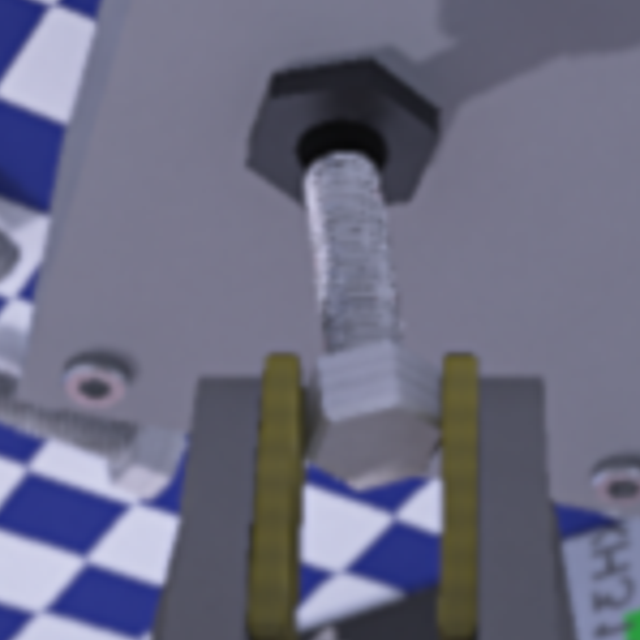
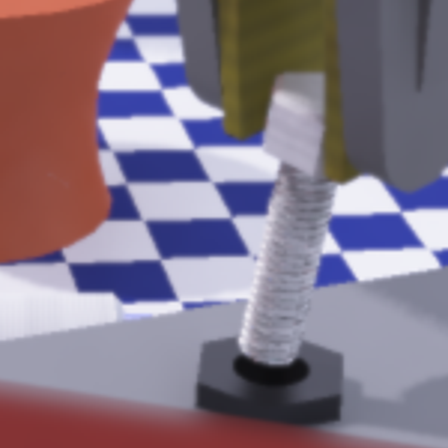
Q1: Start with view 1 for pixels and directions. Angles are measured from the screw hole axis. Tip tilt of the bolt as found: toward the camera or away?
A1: As found, the tip is tilted 3° away from the camera.
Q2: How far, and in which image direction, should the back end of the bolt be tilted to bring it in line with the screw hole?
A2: 8° to the left
